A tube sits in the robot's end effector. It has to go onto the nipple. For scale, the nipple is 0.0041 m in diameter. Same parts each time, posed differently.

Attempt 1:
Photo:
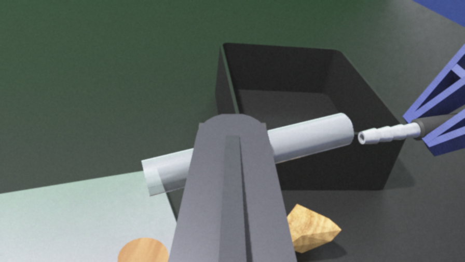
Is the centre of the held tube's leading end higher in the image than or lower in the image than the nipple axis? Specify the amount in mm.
Higher, 3.0 mm
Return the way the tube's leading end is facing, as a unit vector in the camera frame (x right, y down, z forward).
[0.95, -0.22, 0.24]
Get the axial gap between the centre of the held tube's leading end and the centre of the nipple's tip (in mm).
3.4 mm

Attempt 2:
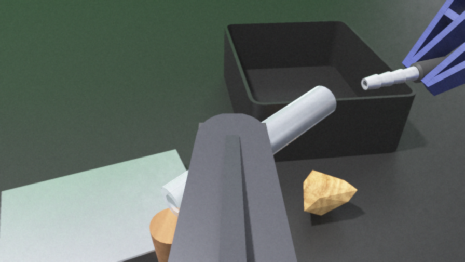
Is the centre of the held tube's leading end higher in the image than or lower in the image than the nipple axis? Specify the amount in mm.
Lower, 1.7 mm
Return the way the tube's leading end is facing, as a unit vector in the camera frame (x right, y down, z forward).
[0.75, -0.47, 0.47]
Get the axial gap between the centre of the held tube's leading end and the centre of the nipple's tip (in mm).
12.1 mm

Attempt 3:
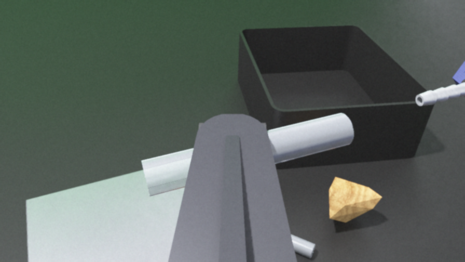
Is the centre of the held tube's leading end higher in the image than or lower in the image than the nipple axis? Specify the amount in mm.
Lower, 2.6 mm
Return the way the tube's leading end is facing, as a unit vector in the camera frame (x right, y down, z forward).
[0.95, -0.22, 0.24]
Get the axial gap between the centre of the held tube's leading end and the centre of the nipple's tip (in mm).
26.1 mm

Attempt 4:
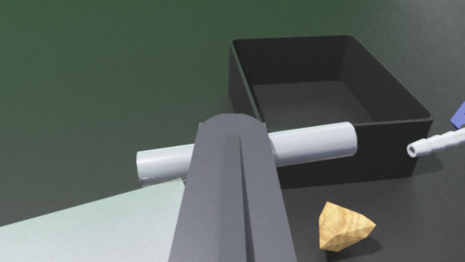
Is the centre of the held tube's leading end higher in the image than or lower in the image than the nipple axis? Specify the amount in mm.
Higher, 6.7 mm
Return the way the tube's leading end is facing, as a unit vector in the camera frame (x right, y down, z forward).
[0.99, -0.14, 0.09]
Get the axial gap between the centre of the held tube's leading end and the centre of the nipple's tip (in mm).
12.0 mm

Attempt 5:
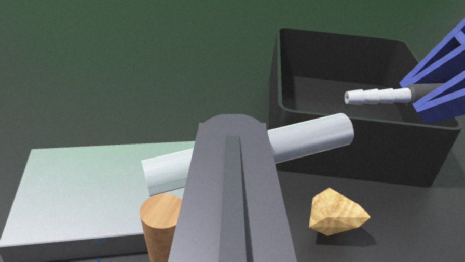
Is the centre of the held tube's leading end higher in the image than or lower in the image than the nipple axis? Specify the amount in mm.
Lower, 8.1 mm
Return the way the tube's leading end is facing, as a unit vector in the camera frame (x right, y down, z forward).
[0.95, -0.22, 0.24]
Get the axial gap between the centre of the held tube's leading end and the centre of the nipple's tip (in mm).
1.1 mm

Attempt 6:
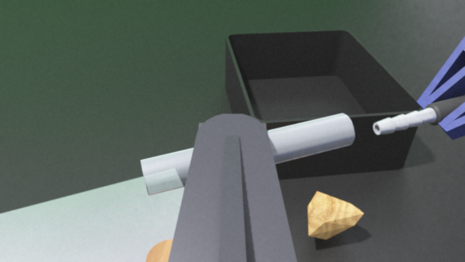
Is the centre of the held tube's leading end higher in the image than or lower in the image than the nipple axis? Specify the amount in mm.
Higher, 1.8 mm
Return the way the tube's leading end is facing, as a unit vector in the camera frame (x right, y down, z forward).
[0.95, -0.22, 0.20]
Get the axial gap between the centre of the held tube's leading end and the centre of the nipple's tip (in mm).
7.2 mm

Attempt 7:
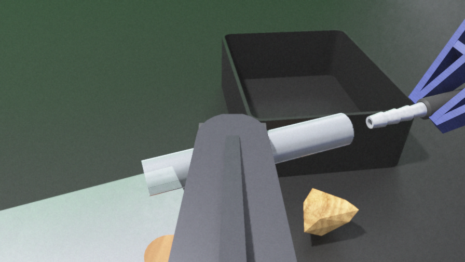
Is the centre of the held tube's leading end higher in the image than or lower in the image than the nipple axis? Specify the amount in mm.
0.0 mm
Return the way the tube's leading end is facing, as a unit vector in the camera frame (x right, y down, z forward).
[0.95, -0.22, 0.24]
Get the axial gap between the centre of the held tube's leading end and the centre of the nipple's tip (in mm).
7.4 mm

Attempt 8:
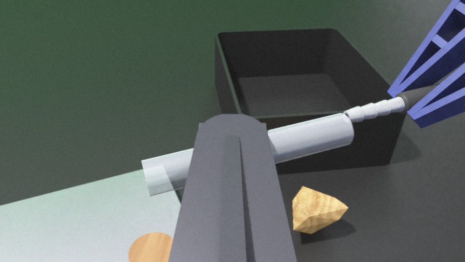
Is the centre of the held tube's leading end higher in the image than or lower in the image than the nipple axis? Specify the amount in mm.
Lower, 2.9 mm
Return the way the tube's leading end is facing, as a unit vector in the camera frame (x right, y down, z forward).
[0.95, -0.22, 0.24]
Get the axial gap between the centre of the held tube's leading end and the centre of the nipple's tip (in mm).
1.3 mm
